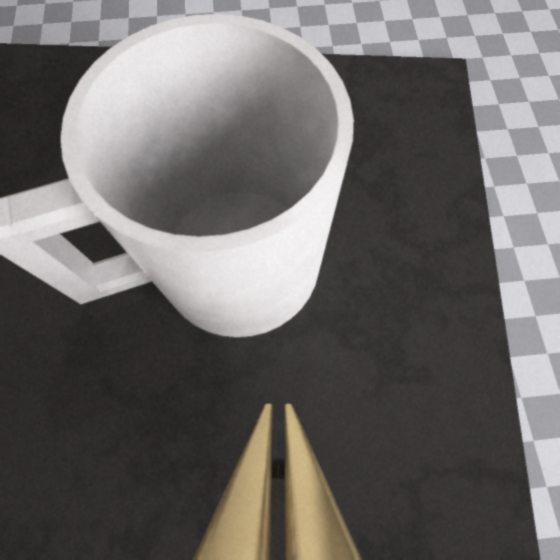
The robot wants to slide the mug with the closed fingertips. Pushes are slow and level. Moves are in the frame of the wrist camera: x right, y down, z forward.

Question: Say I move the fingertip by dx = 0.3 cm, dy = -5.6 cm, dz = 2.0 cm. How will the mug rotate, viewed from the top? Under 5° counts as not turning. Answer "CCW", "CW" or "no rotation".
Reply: CCW
